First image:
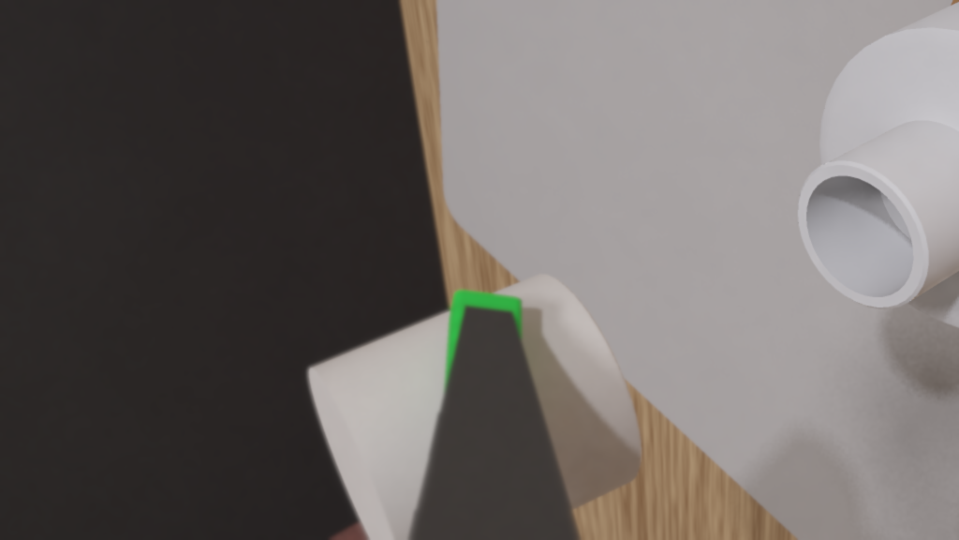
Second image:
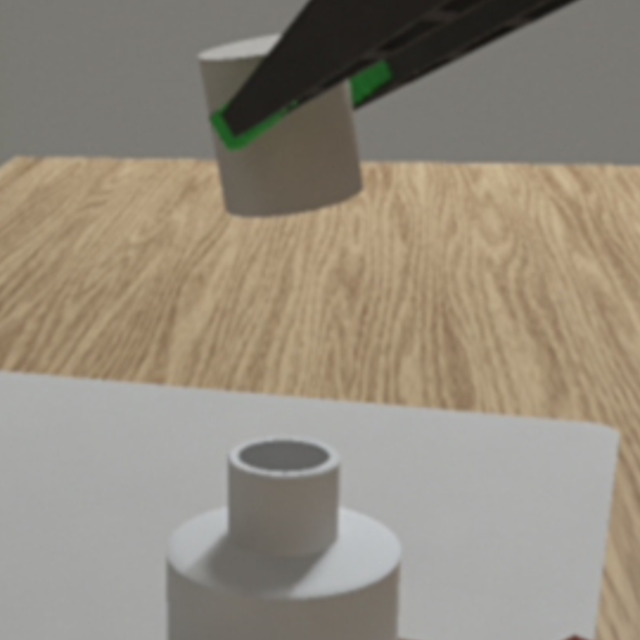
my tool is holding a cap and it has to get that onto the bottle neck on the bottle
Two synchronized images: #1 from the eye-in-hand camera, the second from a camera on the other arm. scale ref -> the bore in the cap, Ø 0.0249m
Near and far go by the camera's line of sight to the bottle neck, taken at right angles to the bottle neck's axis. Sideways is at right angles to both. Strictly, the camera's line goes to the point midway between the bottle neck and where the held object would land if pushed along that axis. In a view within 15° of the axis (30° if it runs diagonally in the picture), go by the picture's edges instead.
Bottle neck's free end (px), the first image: (857, 237)
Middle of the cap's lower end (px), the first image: (581, 377)
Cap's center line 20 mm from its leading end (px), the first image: (440, 440)
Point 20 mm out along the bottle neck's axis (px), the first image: (764, 290)
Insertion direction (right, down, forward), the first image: [0.82, -0.39, 0.42]
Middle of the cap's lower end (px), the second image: (294, 199)
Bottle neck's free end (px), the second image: (283, 455)
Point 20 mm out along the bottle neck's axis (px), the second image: (284, 366)
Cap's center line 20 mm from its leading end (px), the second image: (278, 101)
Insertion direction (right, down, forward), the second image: [0.00, 0.94, 0.33]
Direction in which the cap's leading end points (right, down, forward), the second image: [0.16, 0.92, 0.35]
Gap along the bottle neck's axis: 5.5 cm
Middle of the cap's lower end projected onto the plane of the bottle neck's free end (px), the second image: (291, 449)
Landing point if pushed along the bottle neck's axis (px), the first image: (867, 217)

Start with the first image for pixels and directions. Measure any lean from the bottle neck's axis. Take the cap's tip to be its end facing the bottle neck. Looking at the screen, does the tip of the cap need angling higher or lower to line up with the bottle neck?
Higher

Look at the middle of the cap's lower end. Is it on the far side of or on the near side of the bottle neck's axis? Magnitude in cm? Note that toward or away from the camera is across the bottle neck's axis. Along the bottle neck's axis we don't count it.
0.4 cm to the near side

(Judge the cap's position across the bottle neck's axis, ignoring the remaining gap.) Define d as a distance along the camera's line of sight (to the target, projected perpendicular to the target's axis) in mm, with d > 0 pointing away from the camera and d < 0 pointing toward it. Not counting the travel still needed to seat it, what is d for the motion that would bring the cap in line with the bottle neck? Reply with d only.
4

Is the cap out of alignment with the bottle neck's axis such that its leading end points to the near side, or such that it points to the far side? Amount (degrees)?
8.2 degrees to the near side

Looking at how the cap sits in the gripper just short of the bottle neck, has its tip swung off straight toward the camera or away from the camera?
Its tip has swung 8.2° toward the camera.
